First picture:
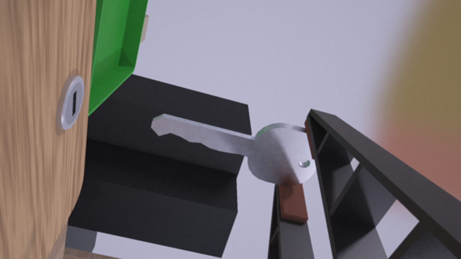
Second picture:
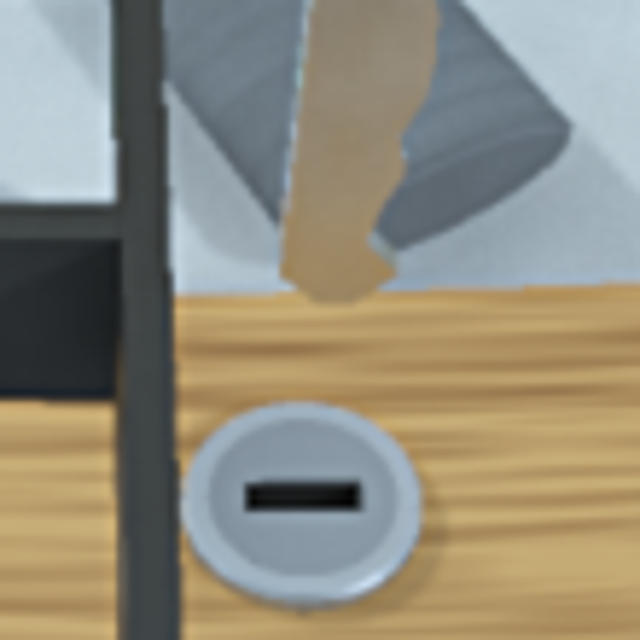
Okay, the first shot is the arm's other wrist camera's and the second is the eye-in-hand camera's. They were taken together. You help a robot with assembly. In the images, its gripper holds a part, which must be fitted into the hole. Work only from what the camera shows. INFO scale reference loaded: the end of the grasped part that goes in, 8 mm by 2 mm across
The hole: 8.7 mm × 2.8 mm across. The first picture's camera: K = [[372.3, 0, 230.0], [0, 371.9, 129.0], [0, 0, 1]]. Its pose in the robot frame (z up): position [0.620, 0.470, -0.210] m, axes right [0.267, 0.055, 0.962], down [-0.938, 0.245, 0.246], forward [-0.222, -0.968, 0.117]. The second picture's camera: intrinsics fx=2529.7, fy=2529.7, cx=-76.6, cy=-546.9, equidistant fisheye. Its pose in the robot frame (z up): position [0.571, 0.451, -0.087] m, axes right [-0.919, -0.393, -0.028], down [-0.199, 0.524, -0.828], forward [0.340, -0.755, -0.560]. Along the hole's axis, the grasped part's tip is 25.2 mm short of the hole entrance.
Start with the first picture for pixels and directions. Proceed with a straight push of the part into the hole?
Yes. It's lined up and straight, so slide it straight in.
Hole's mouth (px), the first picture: (74, 103)
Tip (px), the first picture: (152, 122)
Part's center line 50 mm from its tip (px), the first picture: (296, 158)
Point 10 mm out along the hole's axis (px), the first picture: (105, 111)
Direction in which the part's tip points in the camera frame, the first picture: [-0.96, -0.24, -0.12]
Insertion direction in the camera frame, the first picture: [-0.96, -0.25, -0.12]
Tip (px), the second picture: (334, 292)
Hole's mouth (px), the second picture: (303, 496)
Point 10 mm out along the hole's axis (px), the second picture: (315, 421)
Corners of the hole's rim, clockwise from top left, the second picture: (243, 482), (361, 479), (364, 511), (244, 513)
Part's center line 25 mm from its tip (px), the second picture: (371, 35)
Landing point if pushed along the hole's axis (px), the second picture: (303, 495)
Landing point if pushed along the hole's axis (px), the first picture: (74, 103)
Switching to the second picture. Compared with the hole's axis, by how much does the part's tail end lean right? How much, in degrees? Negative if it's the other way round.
0
